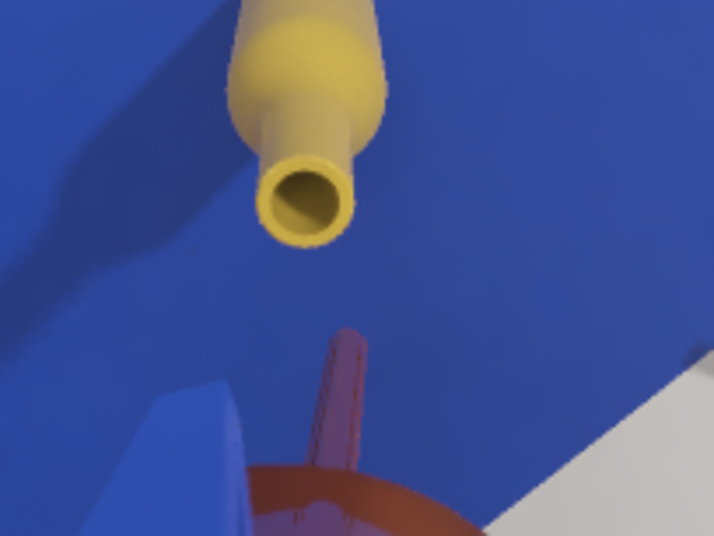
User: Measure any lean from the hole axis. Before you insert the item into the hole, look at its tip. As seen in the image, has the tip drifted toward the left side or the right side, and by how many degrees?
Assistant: The right side, 5 degrees
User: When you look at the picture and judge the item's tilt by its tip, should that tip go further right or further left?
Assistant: The tip should go further left.
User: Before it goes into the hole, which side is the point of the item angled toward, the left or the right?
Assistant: It's angled toward the right.
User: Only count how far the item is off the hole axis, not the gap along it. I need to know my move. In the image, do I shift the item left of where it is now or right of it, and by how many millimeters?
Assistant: Left of it, 5 mm
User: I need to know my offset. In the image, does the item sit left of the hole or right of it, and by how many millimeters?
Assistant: Right of it, 5 mm
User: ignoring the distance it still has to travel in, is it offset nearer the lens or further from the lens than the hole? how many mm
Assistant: further from the lens, 16 mm
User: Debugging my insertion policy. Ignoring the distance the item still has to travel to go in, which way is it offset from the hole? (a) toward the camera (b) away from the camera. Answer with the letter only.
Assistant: b
